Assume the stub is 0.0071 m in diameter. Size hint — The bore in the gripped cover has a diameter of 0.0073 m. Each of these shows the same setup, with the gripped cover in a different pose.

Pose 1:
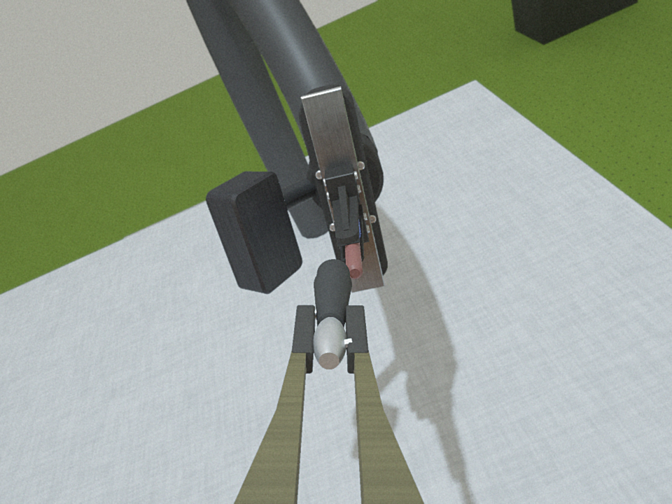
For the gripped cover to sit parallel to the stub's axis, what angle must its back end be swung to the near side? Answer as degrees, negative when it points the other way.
-5
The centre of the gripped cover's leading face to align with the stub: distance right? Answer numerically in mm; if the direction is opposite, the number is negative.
9.1
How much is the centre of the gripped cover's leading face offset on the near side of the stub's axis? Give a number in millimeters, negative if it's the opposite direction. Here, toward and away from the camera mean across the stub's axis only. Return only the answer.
0.9
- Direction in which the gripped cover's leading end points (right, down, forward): [0.01, -0.37, 0.93]

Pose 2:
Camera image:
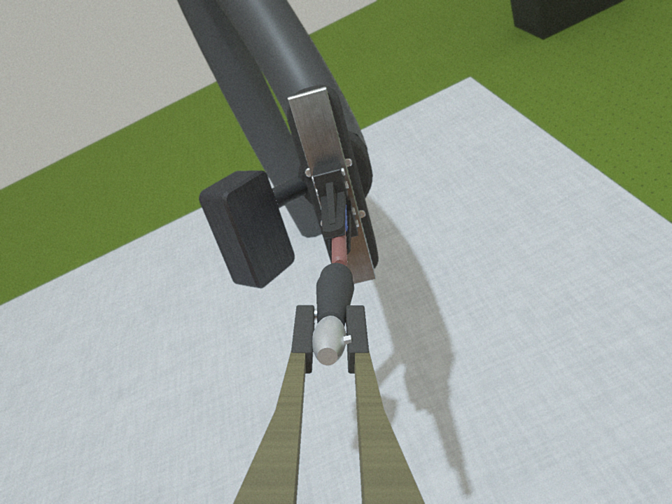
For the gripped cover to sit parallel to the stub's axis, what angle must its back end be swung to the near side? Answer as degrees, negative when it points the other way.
-8
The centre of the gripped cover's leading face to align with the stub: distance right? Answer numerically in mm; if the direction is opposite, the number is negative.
1.6
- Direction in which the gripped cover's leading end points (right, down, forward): [0.04, -0.32, 0.95]

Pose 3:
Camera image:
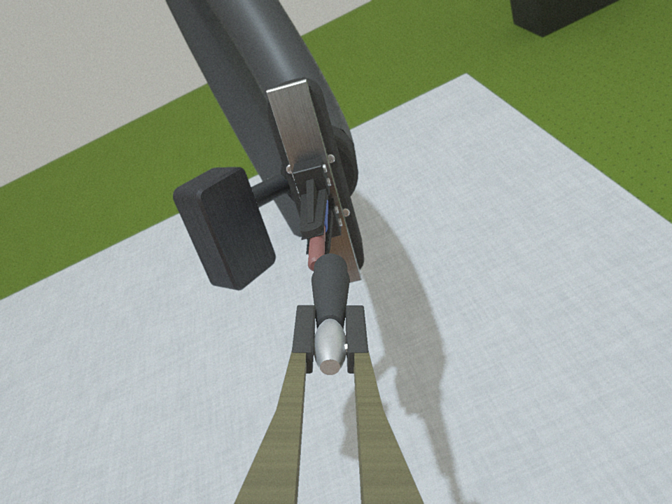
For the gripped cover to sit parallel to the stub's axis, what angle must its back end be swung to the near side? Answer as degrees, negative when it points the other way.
0
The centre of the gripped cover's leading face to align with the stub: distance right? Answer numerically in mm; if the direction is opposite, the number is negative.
-6.3
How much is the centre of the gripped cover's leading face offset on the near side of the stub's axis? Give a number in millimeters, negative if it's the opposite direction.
-0.5
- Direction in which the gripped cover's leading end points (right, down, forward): [-0.01, -0.45, 0.89]

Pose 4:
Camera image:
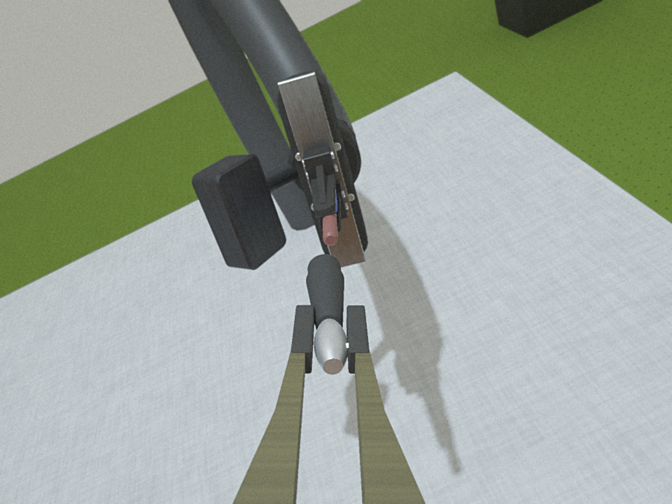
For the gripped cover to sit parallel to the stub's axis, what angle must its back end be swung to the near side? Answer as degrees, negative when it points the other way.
0
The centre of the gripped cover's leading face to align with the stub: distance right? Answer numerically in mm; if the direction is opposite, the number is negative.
3.4
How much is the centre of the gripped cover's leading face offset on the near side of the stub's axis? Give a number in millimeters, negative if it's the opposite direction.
-1.9
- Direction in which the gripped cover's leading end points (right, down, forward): [-0.07, -0.44, 0.90]

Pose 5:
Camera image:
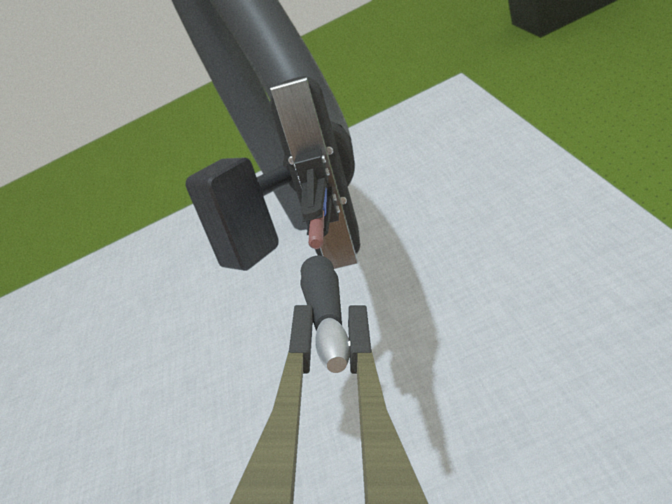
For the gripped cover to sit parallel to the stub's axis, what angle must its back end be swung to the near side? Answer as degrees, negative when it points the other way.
-2
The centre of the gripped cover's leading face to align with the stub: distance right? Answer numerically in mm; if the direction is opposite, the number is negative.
-1.4
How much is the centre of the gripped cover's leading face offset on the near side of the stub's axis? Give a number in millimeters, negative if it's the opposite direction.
1.6
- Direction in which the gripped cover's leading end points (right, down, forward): [-0.14, -0.42, 0.90]

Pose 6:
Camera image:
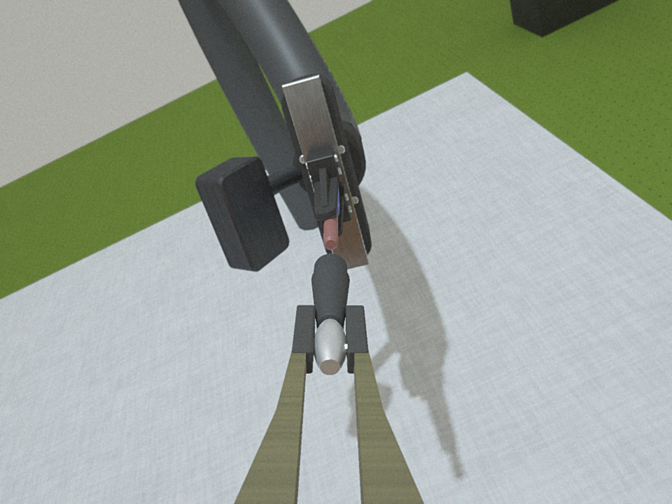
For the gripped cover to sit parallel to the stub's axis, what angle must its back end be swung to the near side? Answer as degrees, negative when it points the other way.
0
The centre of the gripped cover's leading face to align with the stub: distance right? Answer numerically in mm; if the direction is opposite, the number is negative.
0.0
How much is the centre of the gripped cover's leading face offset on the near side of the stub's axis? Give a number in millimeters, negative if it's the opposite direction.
0.0
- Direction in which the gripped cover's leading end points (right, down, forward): [-0.01, -0.45, 0.89]

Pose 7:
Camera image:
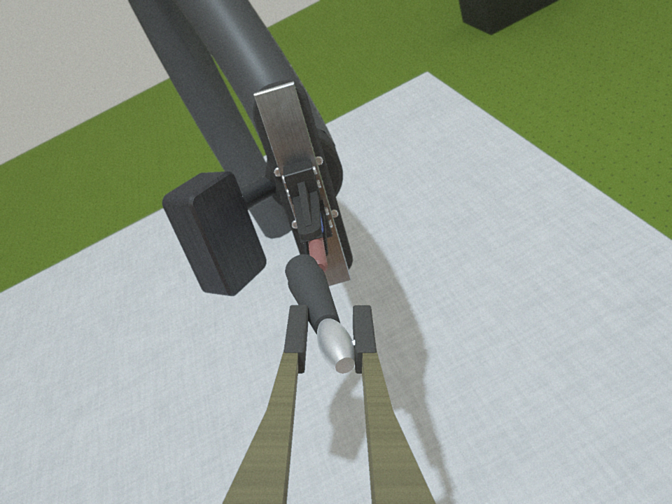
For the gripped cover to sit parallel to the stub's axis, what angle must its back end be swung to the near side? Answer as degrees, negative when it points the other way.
1
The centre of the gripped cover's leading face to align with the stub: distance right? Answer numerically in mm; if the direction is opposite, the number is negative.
7.6
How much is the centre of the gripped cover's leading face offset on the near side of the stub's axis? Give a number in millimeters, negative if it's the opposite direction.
1.5
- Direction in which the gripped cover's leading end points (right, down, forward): [-0.28, -0.44, 0.86]

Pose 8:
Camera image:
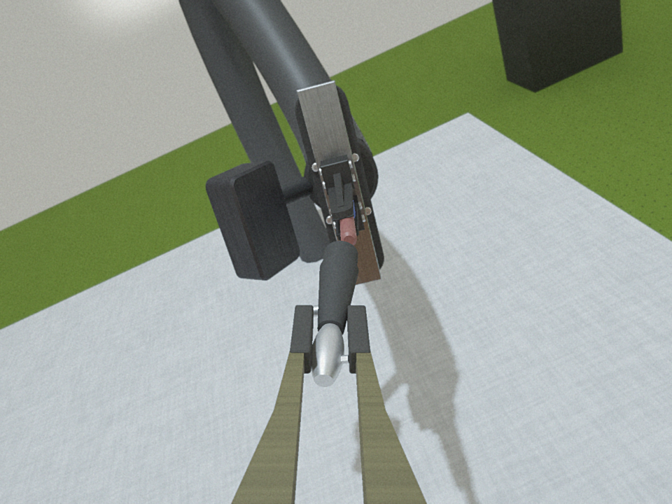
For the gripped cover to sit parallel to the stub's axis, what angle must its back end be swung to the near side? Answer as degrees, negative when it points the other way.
17
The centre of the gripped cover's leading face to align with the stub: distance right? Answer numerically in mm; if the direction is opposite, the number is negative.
3.7
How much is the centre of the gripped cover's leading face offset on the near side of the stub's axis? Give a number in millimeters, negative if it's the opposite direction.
-0.8
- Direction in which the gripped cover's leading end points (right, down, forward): [0.09, -0.62, 0.78]
